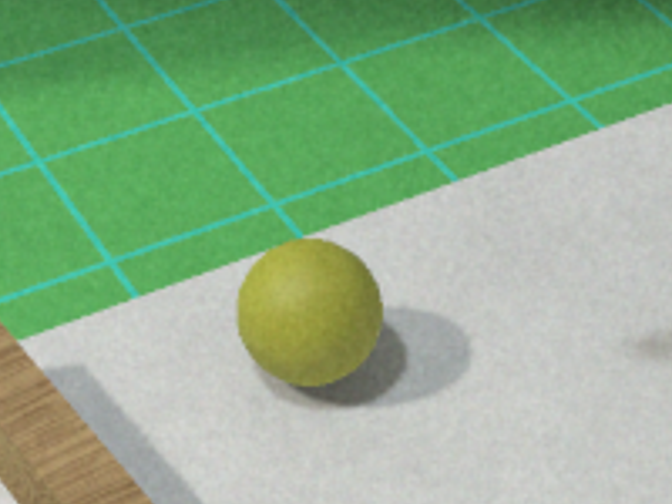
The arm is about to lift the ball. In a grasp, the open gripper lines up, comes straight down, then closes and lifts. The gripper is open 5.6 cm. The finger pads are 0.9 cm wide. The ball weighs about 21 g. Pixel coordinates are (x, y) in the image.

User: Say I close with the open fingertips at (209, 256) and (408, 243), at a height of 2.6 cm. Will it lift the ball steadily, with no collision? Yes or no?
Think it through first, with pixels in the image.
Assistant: Way in: clear.
The fingers overlap it by 0.8 cm from their tips.
They only catch its edge, so the first finger pushes it aside.
Answer: No
